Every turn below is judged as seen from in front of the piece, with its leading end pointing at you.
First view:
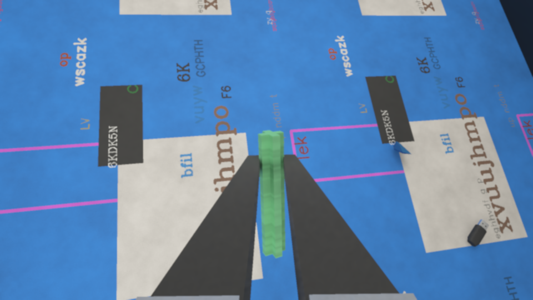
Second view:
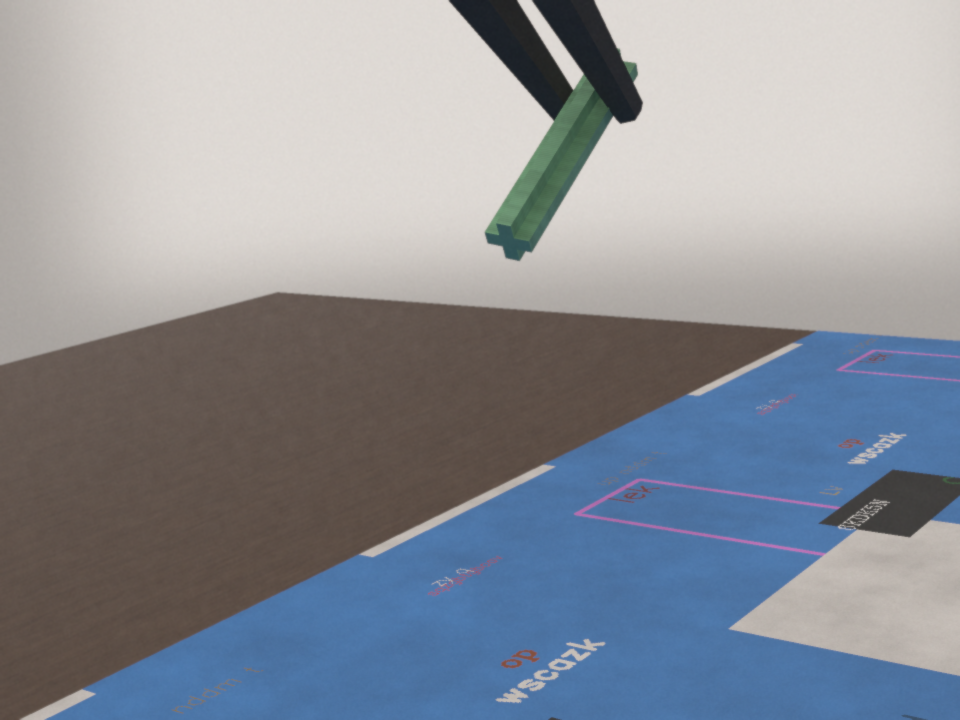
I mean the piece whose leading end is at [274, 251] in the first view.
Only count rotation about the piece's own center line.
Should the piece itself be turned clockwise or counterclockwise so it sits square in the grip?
counterclockwise
